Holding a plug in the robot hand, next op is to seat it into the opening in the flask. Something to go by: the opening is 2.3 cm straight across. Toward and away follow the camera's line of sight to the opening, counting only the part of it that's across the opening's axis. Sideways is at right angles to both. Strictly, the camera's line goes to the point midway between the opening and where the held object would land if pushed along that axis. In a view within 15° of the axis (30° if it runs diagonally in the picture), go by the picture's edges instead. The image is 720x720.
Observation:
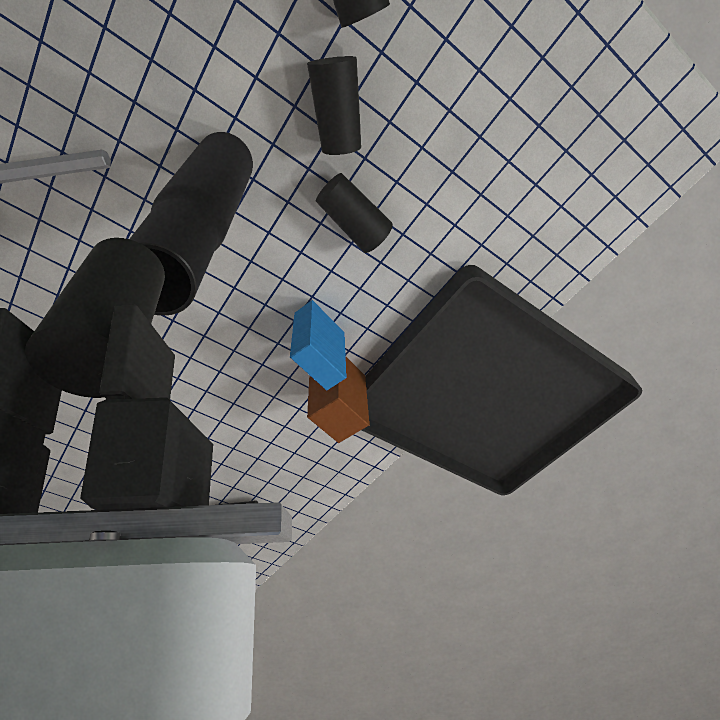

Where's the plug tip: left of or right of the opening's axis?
left
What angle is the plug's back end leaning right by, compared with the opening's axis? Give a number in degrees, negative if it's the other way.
5
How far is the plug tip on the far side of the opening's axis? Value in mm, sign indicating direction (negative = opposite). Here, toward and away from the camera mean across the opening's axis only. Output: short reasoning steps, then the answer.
Tip at (127, 269), opening at (154, 281)
Gap along the axis ≈ 12.3 mm
Pushed straight in, it lands at (140, 250)
Its miss has a component of 19.0 px towards the camera
Scale that way ≈ 2.67 px/mm
Offset = 19.0 / 2.67 = 7.1 mm
=> -7.1
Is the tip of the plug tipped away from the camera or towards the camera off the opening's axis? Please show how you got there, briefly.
If it were straight, the plug would be seen about 34° from end-on
It's seen about 39° from end-on
Its back end leans 39 - 34 = 5° away from the camera, so its tip points towards the camera
=> towards
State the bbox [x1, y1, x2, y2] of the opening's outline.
[116, 248, 190, 312]
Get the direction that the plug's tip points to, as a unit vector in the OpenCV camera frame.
[-0.05, -0.71, 0.70]
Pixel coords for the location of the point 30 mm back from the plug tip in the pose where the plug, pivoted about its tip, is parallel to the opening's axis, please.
(87, 325)
